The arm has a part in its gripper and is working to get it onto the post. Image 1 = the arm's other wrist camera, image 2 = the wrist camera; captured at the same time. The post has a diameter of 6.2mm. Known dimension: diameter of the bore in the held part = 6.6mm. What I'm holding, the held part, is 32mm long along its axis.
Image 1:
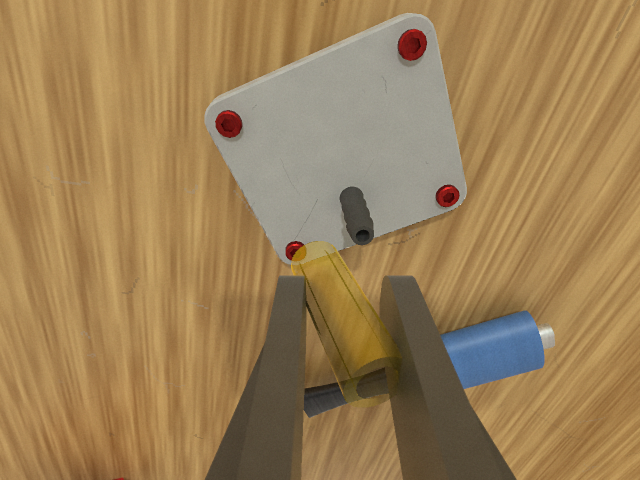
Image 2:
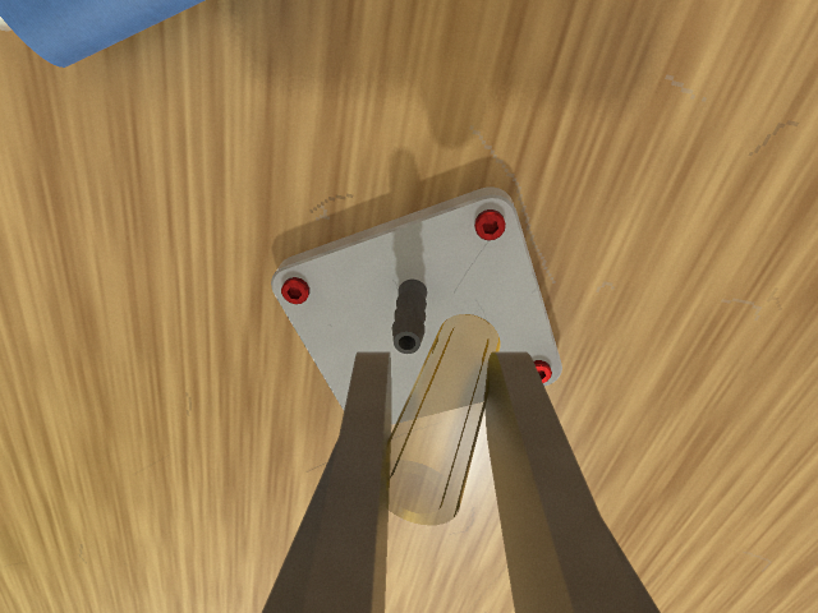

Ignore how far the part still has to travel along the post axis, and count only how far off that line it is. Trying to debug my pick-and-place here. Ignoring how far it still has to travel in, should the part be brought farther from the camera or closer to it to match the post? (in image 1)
Closer
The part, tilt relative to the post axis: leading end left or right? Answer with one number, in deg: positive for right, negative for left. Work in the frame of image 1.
-14
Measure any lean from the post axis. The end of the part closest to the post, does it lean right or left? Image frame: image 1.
It leans left.
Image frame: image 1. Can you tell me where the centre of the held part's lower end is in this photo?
(314, 261)
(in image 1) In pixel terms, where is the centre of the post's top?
(362, 235)
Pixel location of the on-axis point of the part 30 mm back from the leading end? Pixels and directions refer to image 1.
(372, 373)
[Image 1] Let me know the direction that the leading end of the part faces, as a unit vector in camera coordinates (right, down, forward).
[-0.29, -0.50, 0.81]
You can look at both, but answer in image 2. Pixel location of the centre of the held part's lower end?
(469, 340)
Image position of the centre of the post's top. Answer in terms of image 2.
(407, 343)
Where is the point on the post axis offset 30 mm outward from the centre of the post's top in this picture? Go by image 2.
(391, 480)
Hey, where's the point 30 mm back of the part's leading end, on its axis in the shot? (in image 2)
(418, 482)
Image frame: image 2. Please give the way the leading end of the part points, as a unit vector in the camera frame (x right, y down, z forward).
[0.29, -0.49, 0.82]
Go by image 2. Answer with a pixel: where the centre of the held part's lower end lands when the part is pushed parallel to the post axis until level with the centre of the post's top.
(468, 327)
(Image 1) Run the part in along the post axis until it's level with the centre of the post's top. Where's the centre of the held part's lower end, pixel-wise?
(313, 251)
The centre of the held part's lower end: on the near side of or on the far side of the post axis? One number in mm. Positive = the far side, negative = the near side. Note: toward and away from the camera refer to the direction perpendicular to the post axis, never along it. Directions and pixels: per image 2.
-3
